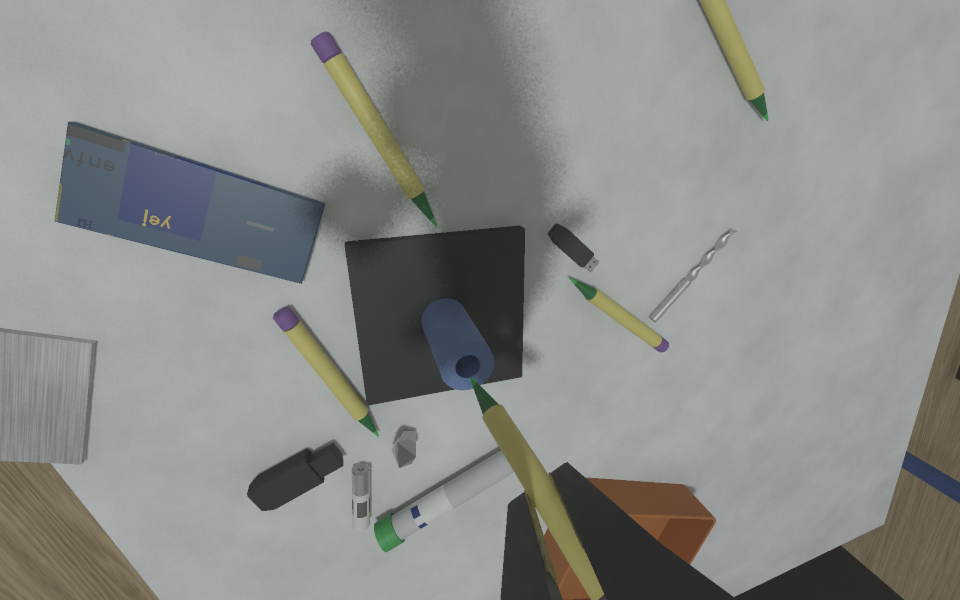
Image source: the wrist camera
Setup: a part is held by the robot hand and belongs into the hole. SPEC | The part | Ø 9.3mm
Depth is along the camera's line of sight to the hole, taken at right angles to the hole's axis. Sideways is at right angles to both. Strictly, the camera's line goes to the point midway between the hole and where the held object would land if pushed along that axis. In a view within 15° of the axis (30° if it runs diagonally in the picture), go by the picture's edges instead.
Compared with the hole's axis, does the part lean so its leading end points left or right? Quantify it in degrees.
left, 5 degrees
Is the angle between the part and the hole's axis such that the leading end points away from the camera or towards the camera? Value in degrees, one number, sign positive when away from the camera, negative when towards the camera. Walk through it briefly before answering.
If it were straight, the part would be seen about 36° from end-on
It's seen about 56° from end-on
Its back end leans 56 - 36 = 20° away from the camera, so its leading end points towards the camera
=> -20
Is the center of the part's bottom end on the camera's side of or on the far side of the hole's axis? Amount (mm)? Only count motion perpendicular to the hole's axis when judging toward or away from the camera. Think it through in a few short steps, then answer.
Leading end at [470, 377], hole at [467, 366]
Gap along the axis ≈ 12.8 mm
Pushed straight in, it lands at [463, 361]
Its miss has a component of 6.6 px towards the camera
Scale that way ≈ 1.92 px/mm
Offset = 6.6 / 1.92 = 3.4 mm
=> camera's side, 3.4 mm
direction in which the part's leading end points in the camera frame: [-0.46, -0.57, 0.68]
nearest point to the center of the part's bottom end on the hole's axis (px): [475, 382]
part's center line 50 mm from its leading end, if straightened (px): [514, 465]
